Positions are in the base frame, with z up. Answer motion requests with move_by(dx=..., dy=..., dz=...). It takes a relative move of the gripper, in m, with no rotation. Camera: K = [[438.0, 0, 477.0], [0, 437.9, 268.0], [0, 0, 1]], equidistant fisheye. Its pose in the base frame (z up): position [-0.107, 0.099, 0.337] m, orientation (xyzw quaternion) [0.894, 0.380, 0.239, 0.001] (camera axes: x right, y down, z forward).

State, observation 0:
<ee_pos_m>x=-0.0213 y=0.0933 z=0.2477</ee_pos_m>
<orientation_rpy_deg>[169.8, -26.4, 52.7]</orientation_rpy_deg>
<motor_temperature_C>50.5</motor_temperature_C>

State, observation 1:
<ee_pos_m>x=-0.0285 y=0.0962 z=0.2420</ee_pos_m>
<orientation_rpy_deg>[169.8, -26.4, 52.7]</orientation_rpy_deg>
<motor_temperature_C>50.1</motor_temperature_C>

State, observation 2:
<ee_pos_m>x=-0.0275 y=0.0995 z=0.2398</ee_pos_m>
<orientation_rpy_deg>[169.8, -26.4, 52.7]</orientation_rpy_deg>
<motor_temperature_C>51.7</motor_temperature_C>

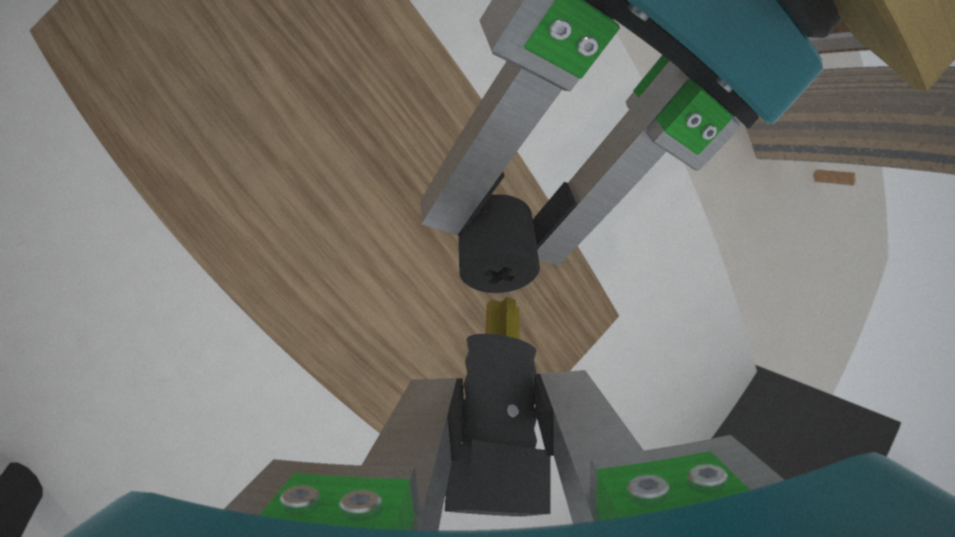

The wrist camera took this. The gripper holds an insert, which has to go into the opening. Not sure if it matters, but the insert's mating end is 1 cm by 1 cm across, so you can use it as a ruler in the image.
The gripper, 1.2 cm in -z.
move_by(dx=0.0000, dy=0.0000, dz=-0.0120)
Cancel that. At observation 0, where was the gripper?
x=-0.0213 y=0.0933 z=0.2477
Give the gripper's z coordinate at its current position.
0.2398 m
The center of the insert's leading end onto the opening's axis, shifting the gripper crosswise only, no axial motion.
move_by(dx=0.0018, dy=-0.0005, dz=-0.0016)
